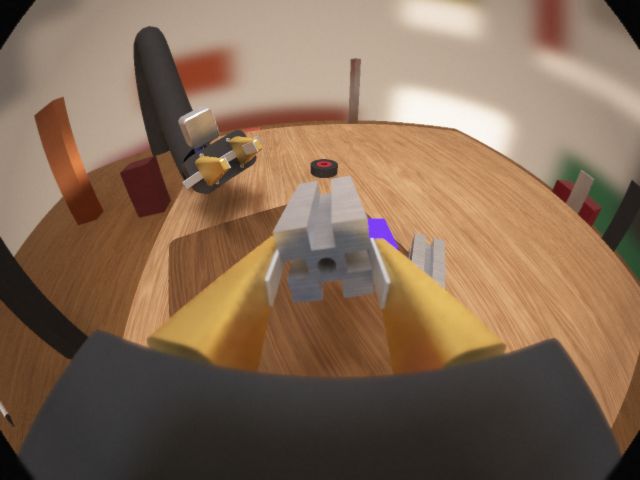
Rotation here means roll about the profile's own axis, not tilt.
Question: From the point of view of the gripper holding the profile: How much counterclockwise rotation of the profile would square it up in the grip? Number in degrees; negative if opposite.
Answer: -10.8
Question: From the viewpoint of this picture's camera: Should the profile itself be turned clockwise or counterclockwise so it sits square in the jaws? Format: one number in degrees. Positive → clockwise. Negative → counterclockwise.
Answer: 10.8
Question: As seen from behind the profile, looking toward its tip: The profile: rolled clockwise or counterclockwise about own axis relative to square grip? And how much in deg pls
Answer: 10.8° counterclockwise
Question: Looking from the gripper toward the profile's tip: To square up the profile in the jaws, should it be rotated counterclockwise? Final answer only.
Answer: No
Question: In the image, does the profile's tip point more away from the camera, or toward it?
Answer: Away
